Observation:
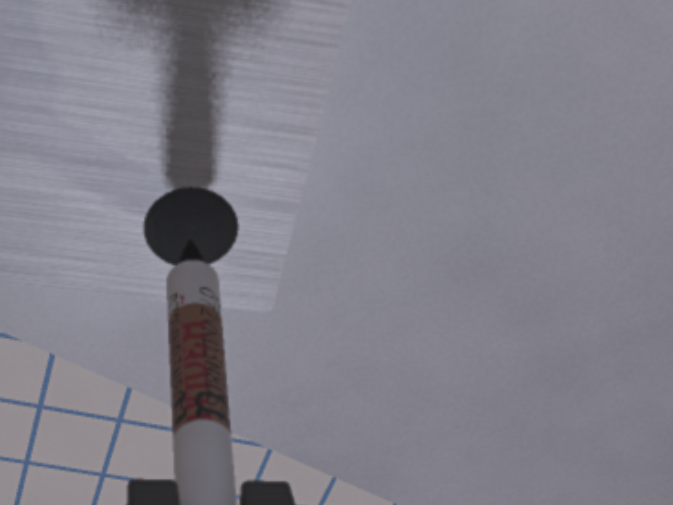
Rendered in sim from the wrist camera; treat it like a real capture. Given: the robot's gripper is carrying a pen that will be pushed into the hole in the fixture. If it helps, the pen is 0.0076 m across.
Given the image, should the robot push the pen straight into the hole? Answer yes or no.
Yes. It's lined up and straight, so slide it straight in.
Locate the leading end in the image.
(190, 241)
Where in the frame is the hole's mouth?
(191, 228)
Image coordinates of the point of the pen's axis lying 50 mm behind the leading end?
(205, 490)
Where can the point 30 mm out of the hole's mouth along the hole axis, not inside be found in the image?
(199, 363)
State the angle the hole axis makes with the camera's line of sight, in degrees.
36°
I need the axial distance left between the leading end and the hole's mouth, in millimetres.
4.7 mm
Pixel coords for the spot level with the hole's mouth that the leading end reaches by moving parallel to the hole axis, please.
(188, 221)
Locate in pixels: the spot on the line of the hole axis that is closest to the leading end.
(192, 248)
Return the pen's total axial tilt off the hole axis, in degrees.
0°
